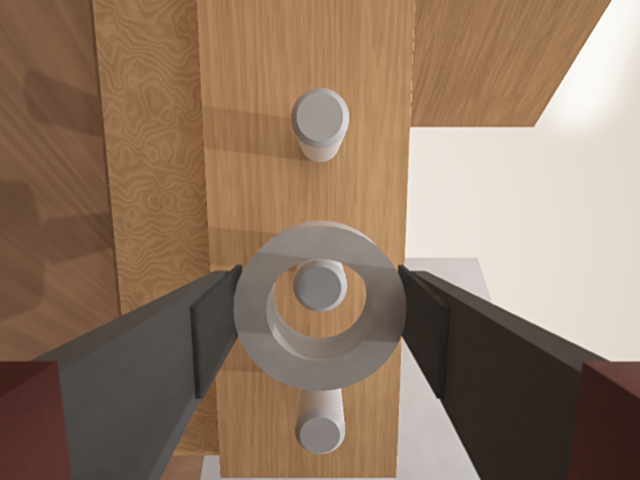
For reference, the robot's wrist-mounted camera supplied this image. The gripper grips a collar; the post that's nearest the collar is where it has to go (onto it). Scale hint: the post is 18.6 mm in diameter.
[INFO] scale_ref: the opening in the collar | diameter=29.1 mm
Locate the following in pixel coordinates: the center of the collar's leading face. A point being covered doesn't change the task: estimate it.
[320, 294]
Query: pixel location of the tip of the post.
[320, 287]
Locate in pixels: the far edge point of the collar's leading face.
[320, 363]
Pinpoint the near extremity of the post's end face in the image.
[320, 266]
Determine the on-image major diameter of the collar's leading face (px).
148 px
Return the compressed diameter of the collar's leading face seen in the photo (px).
142 px
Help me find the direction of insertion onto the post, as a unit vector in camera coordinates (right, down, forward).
[0.00, -0.15, 0.99]
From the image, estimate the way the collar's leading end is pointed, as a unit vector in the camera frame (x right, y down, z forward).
[0.00, -0.15, 0.99]
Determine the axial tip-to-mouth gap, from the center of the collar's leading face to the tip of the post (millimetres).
7.1 mm
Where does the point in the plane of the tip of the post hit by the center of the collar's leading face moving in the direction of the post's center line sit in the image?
[320, 287]
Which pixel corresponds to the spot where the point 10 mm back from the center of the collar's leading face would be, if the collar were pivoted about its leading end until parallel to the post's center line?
[320, 305]
